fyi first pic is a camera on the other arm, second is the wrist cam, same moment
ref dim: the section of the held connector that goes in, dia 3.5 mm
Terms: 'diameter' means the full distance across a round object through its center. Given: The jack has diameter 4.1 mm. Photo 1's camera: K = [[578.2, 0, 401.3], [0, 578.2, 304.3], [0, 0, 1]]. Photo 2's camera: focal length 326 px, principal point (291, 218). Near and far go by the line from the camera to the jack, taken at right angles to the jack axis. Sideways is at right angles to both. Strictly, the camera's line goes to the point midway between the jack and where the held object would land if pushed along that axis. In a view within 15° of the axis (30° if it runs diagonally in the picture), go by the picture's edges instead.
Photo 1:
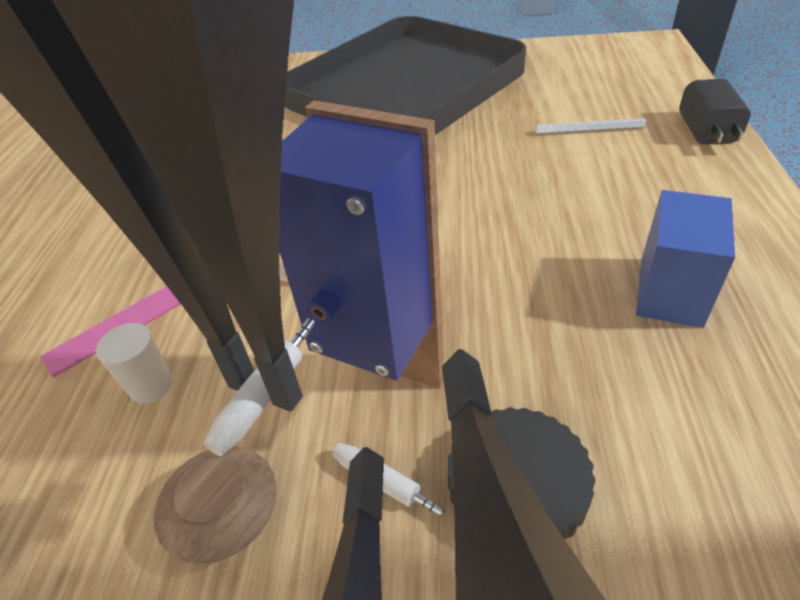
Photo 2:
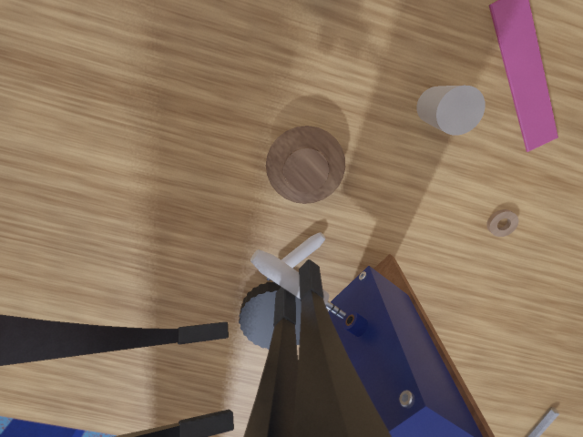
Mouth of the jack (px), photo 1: (318, 313)
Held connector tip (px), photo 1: (312, 321)
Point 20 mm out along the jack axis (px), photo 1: (286, 354)
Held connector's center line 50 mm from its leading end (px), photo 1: (221, 438)
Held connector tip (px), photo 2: (343, 315)
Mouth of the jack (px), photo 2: (349, 320)
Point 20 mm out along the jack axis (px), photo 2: (319, 299)
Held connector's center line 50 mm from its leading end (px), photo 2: (261, 260)
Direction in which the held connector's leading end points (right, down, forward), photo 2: [0.78, 0.58, 0.26]
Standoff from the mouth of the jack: 0.4 cm
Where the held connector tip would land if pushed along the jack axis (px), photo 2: (350, 320)
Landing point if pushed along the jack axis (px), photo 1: (318, 313)
